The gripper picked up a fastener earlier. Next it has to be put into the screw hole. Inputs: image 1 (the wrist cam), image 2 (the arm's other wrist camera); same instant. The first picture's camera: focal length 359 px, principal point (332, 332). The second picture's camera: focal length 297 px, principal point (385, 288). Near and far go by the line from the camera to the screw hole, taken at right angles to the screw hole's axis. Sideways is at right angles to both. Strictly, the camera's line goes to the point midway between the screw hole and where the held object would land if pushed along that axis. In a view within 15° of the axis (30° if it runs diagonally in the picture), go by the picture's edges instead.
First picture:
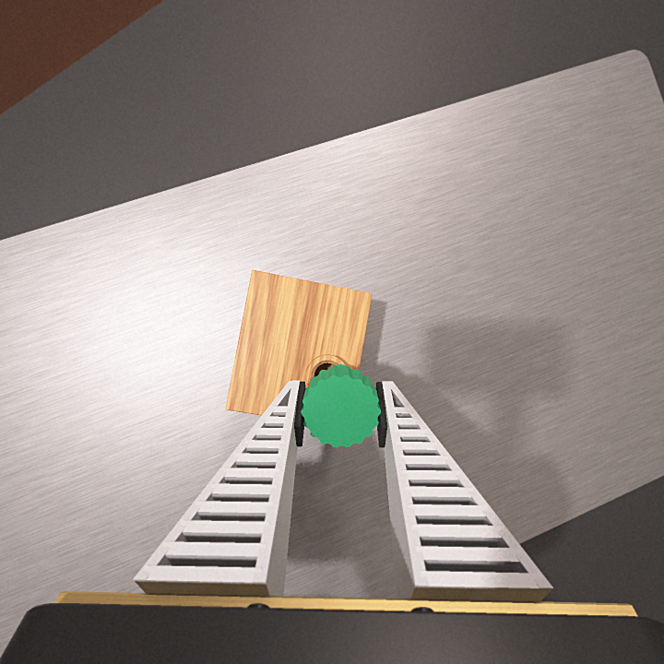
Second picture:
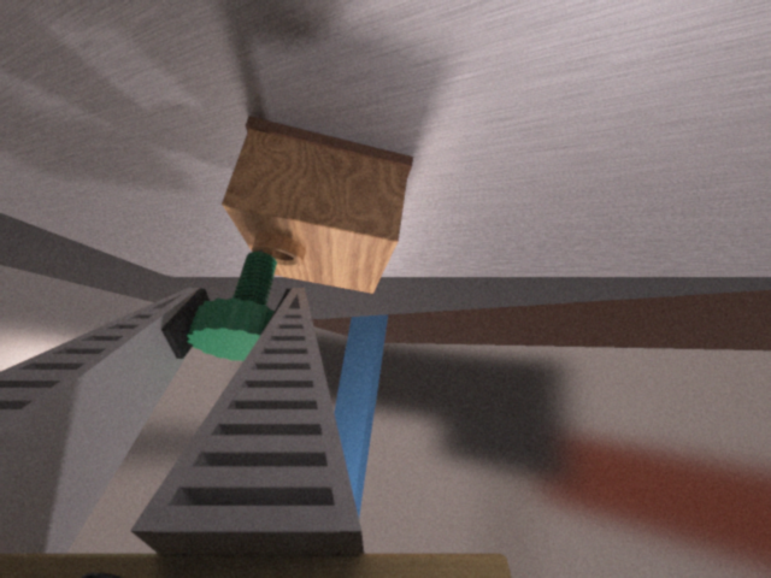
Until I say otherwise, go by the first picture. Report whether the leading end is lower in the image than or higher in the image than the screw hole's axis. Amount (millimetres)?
higher, 0.3 mm
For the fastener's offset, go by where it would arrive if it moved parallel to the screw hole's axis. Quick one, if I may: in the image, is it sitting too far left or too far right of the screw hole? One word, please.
right
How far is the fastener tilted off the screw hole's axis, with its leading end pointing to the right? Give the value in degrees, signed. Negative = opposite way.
7.8
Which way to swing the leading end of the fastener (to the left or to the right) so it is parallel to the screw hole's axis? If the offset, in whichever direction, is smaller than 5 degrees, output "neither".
left
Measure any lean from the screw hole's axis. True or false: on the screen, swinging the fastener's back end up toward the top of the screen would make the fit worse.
False
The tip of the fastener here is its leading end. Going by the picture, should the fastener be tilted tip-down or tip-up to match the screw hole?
tip-down
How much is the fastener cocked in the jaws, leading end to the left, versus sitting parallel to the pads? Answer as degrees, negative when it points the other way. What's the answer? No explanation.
0.0
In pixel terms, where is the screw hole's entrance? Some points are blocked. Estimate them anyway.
(327, 376)
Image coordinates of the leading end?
(340, 376)
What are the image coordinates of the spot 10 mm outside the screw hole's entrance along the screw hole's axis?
(329, 378)
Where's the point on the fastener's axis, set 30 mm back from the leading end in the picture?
(340, 404)
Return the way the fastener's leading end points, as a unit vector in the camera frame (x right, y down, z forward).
[0.03, -0.24, 0.97]
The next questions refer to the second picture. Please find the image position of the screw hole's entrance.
(277, 257)
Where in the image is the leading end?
(262, 260)
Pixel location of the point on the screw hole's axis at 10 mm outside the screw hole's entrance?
(271, 281)
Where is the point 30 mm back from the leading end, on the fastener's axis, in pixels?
(242, 328)
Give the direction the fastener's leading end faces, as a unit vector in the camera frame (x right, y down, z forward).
[0.00, -0.83, 0.55]
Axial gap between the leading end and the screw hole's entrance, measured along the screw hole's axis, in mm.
1.8 mm
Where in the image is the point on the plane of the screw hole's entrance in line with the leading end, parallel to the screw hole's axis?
(263, 256)
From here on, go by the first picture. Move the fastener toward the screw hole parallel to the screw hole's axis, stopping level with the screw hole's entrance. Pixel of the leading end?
(340, 375)
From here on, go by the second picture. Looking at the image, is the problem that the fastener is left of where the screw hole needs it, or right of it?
It's left of it.
